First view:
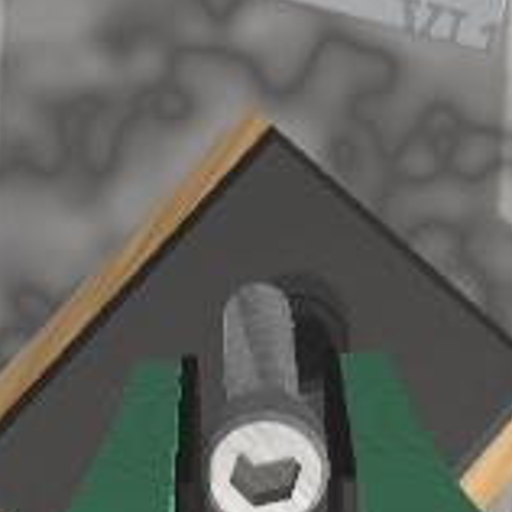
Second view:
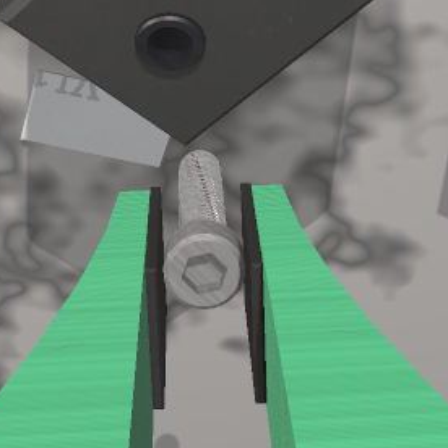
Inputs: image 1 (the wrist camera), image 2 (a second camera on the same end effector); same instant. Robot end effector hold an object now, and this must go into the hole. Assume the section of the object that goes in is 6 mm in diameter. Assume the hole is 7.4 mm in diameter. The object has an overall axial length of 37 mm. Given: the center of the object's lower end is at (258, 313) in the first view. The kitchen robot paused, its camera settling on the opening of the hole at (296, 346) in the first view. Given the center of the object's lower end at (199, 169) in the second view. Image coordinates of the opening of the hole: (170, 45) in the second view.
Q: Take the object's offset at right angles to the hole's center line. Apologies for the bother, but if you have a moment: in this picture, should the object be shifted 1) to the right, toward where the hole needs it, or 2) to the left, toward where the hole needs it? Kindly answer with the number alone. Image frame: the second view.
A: 2
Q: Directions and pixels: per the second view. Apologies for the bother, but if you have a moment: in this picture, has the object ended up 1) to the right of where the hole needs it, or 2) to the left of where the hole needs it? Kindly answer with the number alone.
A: 1
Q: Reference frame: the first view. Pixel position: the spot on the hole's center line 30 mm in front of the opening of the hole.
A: (322, 307)
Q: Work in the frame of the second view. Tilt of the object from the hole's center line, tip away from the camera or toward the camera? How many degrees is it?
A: Away, 26°
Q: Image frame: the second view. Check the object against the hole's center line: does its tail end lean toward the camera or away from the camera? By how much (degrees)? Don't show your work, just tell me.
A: Toward, 26°
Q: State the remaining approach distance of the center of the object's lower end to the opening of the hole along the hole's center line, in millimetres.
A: 27.5 mm
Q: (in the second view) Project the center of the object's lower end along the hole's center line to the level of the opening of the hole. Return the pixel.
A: (205, 45)
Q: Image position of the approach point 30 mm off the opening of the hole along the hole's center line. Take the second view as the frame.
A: (159, 182)
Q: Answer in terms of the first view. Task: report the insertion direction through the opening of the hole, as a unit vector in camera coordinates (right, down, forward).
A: [-0.11, 0.17, 0.98]
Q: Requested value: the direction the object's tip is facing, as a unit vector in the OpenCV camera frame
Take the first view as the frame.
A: [-0.07, -0.27, 0.96]
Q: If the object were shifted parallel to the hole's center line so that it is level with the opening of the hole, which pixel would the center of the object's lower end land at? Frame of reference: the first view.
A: (242, 349)
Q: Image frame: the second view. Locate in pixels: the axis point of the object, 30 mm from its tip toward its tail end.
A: (203, 249)
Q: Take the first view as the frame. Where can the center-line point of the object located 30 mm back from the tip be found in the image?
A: (263, 436)
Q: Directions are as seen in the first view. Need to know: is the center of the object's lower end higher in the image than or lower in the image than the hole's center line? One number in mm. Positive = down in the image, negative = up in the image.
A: 0.3
